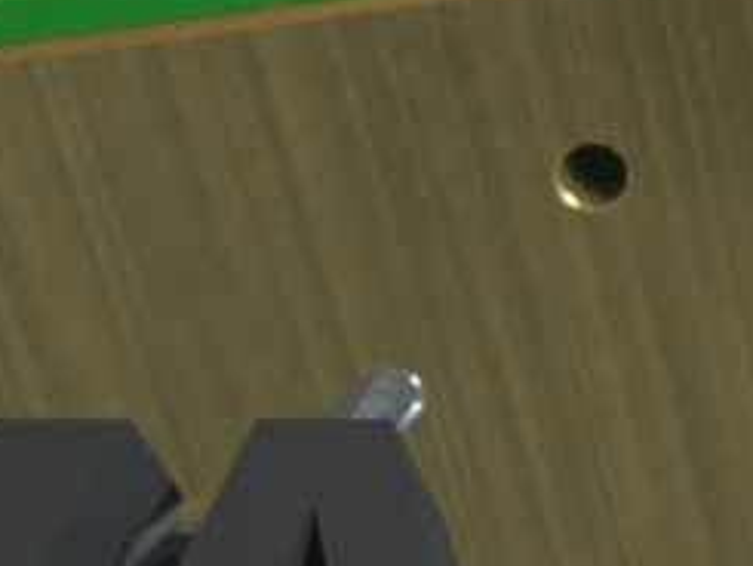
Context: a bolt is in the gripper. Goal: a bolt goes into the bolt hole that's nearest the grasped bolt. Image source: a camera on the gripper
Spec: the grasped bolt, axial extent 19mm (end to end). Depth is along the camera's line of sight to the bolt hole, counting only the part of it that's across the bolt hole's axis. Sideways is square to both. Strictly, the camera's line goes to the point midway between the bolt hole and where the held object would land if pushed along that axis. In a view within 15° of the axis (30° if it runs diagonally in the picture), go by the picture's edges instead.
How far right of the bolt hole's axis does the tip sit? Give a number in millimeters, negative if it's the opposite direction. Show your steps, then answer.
Tip at [393, 397], bolt hole at [592, 176]
Gap along the axis ≈ 24.4 mm
Pushed straight in, it lands at [559, 157]
Its miss has a component of 38.1 px left
Scale that way ≈ 17.58 px/mm
Offset = 38.1 / 17.58 = 2.2 mm
Final answer: -2.2
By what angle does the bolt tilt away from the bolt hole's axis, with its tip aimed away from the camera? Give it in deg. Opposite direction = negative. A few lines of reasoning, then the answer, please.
Tip at [393, 397]
10 mm back along its center line: [290, 488]
If it were straight, that would be at [294, 540]
The difference has a component of 38.9 px toward the camera
At about 21.21 px/mm, that's 38.9 / 21.21 = 1.8 mm
Its tail end leans asin(1.8 / 10) = 10° that way, so its tip points away from the camera
Final answer: 10
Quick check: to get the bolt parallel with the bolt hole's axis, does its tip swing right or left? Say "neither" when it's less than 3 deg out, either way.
Left
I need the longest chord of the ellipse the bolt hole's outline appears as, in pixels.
69
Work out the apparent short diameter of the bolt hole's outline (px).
61
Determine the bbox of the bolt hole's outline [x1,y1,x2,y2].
[557, 145, 626, 207]
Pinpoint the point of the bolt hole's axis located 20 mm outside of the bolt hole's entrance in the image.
[470, 367]
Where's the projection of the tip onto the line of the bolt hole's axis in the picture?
[435, 421]
